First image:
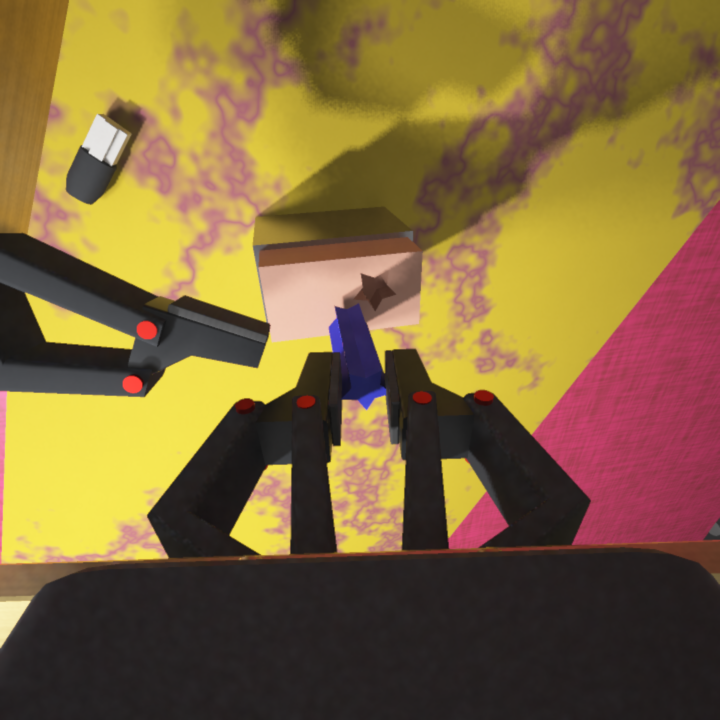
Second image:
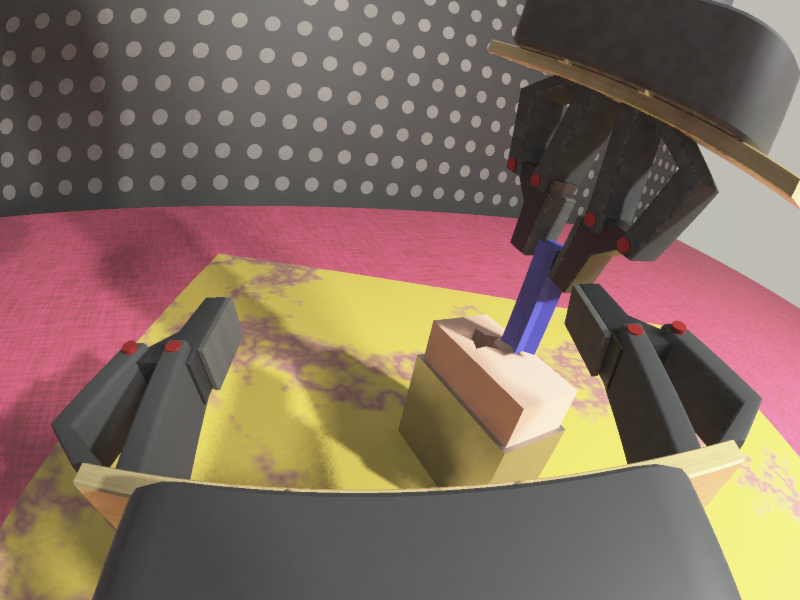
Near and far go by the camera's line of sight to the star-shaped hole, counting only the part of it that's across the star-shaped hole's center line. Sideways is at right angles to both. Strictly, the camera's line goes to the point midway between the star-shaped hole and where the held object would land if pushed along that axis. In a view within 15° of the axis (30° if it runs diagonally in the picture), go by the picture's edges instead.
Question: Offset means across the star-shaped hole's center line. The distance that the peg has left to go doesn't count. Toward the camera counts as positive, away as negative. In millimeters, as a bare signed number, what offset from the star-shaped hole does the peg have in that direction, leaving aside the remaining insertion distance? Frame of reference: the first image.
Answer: -5
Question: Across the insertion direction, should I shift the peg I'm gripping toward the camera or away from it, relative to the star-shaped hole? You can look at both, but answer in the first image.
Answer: I should shift it toward the camera.
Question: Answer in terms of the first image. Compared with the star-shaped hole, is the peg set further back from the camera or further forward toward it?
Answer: Further back
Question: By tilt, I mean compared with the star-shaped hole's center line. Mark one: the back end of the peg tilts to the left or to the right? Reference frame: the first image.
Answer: left
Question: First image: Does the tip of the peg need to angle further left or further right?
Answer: Further left
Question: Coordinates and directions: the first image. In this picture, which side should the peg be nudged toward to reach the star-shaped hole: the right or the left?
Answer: It should be nudged toward the right.
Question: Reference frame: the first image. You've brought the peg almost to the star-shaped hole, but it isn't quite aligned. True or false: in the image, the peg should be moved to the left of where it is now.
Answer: False
